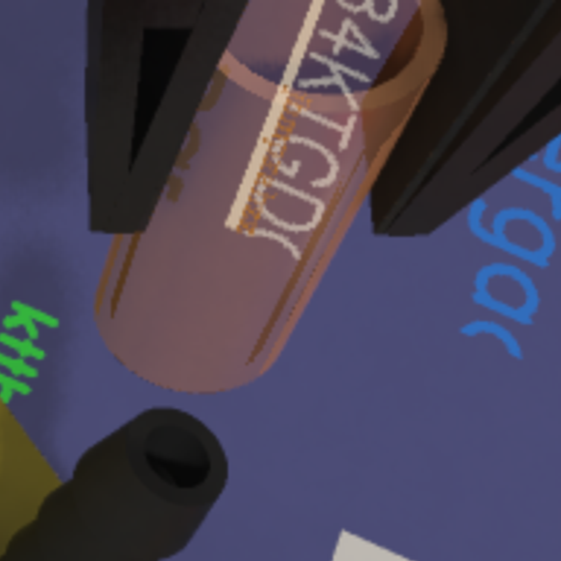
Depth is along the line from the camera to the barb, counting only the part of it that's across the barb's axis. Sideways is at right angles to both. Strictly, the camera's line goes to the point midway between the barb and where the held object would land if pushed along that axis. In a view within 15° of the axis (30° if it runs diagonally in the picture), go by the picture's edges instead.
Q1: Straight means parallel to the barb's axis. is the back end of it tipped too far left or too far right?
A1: left

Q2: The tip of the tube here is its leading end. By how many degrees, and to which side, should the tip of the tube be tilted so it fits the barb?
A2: 12° to the left

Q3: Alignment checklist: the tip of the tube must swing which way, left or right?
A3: left

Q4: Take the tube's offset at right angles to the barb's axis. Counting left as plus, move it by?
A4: -6.7 mm

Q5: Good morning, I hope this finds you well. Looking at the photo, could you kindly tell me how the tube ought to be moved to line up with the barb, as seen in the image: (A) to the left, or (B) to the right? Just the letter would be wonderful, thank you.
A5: B

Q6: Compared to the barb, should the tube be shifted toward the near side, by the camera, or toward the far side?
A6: Toward the near side, 4.8 mm.

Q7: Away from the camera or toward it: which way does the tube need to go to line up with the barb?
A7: toward
